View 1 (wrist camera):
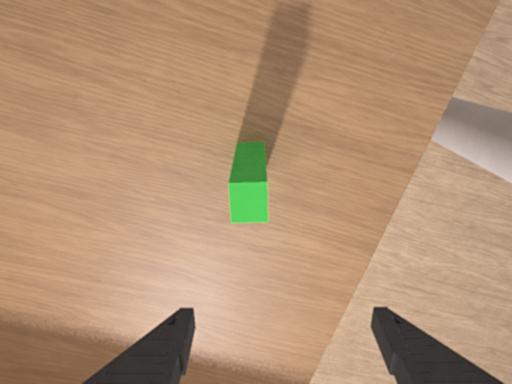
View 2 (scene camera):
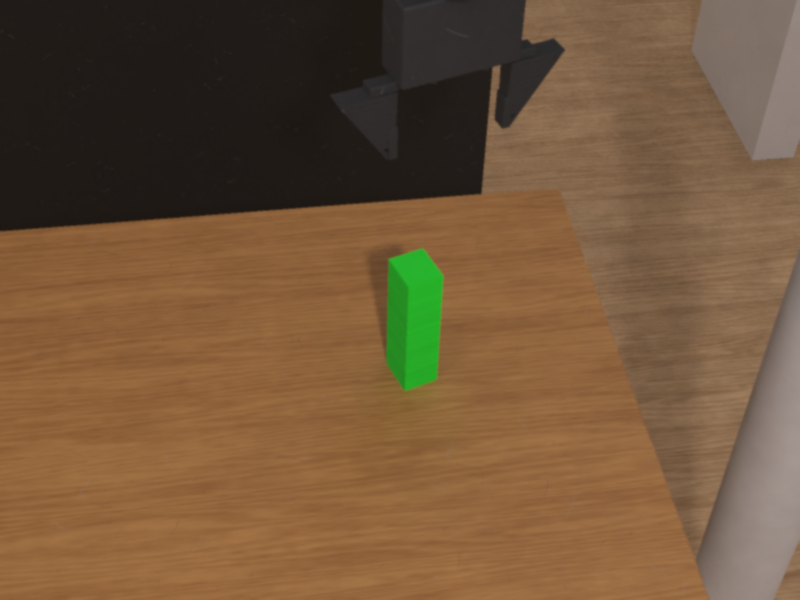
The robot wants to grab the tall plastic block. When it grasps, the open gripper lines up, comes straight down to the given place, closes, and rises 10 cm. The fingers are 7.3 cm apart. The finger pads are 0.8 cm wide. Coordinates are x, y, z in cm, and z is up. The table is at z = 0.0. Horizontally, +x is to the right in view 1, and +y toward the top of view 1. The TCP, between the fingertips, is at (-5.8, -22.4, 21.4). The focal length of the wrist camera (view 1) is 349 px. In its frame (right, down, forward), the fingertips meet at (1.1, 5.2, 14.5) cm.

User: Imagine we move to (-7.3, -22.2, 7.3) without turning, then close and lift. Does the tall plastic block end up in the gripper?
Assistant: Yes

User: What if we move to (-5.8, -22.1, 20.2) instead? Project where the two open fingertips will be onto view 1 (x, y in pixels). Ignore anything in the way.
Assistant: (199, 292) and (365, 291)

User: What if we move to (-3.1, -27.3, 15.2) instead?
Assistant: (259, 307) and (375, 306)
